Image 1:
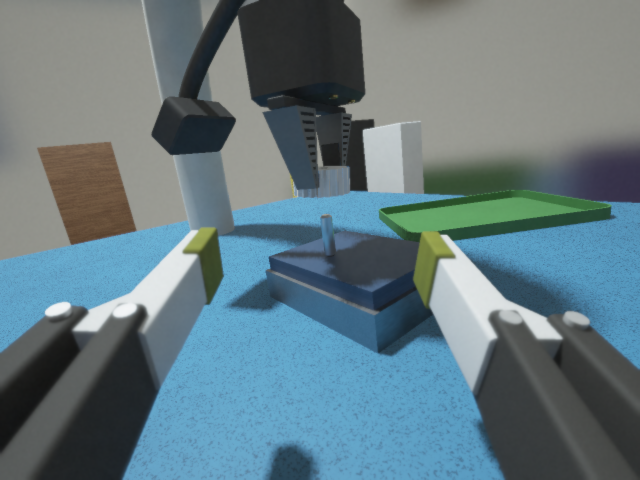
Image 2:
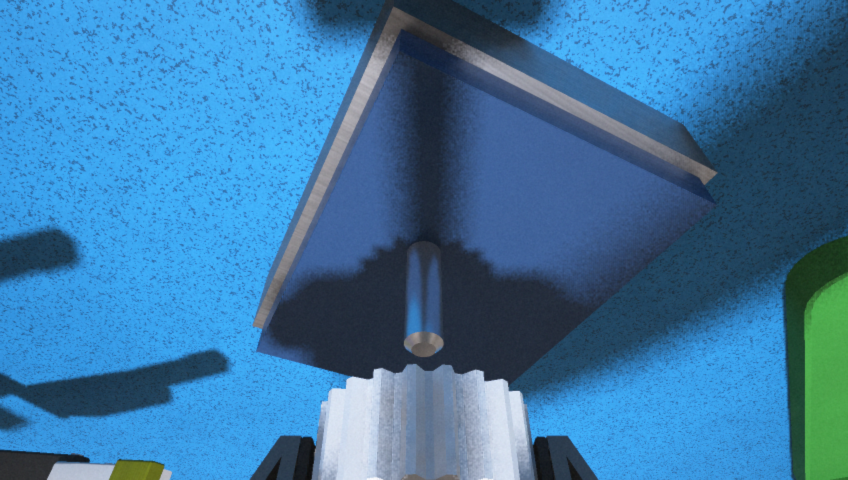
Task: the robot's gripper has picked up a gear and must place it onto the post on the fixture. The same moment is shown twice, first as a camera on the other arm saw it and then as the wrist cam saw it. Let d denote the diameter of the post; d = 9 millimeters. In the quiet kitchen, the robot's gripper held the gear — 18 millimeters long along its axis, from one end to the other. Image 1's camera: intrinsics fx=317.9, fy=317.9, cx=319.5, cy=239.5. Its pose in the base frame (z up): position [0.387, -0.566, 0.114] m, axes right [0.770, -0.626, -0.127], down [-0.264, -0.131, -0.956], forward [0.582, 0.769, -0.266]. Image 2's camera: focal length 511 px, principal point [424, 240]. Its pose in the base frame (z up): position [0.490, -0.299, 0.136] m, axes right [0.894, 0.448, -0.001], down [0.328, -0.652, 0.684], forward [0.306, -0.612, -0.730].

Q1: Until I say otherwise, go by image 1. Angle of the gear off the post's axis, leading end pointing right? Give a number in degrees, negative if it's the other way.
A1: -4

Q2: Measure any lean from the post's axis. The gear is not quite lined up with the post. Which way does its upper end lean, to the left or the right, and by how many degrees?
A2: To the right, 4°

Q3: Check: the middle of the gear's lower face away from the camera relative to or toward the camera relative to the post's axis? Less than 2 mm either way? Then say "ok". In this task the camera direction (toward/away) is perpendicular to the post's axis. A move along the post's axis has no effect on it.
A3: ok

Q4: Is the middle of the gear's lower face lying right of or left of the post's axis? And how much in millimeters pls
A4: Left, 0.6 mm

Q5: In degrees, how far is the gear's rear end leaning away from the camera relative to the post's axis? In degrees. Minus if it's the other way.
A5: -1

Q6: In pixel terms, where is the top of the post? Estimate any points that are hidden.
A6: [325, 214]

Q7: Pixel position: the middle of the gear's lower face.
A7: [322, 193]

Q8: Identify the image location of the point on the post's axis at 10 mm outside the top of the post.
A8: [323, 201]

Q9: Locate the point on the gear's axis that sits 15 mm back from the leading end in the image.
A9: [320, 172]

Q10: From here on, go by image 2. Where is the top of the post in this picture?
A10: [423, 349]

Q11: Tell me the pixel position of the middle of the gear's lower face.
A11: [423, 414]

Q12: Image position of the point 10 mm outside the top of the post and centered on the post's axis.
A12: [423, 390]

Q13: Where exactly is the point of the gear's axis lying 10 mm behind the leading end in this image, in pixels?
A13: [424, 466]

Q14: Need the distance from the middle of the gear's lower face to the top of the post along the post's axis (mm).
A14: 15.9 mm

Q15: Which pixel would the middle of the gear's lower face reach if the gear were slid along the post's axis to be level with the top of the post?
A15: [424, 348]

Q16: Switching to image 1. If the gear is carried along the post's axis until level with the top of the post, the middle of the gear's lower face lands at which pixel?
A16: [324, 214]
